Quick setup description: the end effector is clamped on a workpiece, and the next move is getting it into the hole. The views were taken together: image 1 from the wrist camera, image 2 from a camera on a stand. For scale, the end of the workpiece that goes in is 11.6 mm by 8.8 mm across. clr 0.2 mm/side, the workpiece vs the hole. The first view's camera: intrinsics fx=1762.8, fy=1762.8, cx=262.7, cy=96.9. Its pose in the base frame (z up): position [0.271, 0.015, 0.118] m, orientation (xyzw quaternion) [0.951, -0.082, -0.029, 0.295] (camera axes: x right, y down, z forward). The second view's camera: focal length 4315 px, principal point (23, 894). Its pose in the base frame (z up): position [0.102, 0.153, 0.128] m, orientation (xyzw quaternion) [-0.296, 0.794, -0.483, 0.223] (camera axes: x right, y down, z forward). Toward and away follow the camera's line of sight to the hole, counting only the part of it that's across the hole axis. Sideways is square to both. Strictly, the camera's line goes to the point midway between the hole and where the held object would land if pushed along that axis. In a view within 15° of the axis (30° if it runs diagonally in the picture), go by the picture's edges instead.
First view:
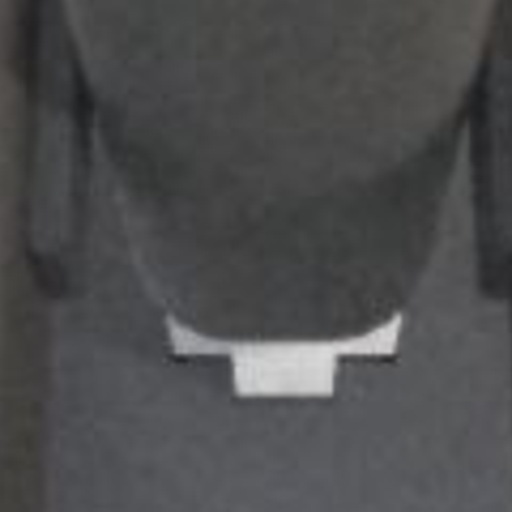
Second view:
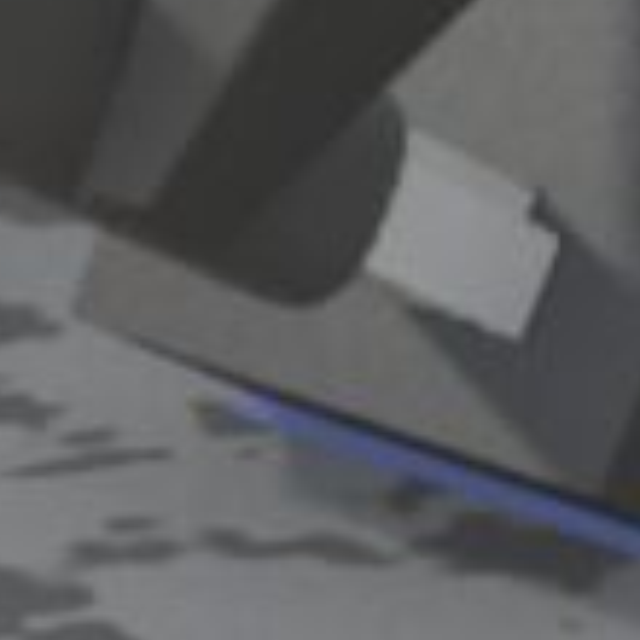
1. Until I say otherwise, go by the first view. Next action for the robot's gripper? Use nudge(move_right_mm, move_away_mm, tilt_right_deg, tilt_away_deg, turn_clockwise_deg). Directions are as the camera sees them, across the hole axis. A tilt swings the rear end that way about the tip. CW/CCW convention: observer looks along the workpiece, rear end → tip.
nudge(0.0, -0.1, 0, 0, 0)
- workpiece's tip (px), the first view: (284, 296)
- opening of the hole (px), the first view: (284, 299)
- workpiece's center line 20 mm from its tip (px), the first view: (282, 161)
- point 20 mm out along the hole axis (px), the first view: (283, 165)
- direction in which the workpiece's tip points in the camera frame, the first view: [0.02, 0.40, 0.92]
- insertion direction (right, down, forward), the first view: [0.01, 0.40, 0.92]
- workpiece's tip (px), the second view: (477, 270)
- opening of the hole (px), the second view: (479, 269)
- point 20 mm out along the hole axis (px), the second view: (259, 163)
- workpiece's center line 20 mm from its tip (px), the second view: (257, 165)
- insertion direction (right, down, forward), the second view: [0.71, 0.21, 0.67]
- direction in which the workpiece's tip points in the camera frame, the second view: [0.71, 0.21, 0.67]
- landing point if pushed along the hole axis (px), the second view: (478, 271)
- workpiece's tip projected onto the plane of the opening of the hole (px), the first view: (284, 296)
